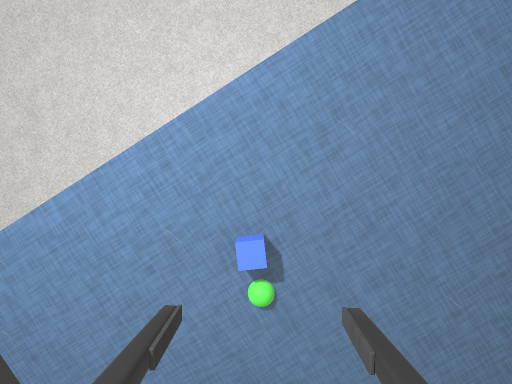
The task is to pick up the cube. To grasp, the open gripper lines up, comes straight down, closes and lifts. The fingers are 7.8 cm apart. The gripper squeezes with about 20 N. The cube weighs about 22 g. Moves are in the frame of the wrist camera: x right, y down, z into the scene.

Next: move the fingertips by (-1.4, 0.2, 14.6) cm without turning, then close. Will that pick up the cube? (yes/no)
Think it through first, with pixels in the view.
Open fingertips: (205, 254) and (284, 255)
Their height above the table: 3.6 cm
Way in: clear.
Between the pads: nothing. They close 0.7 cm short of it.
Answer: no

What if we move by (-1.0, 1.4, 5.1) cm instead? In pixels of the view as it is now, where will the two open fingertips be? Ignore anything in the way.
(186, 302) and (303, 304)

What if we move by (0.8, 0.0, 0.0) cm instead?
(199, 312) and (358, 314)

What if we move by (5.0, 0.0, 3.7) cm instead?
(278, 287) and (405, 289)

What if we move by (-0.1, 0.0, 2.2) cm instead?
(190, 296) and (328, 298)
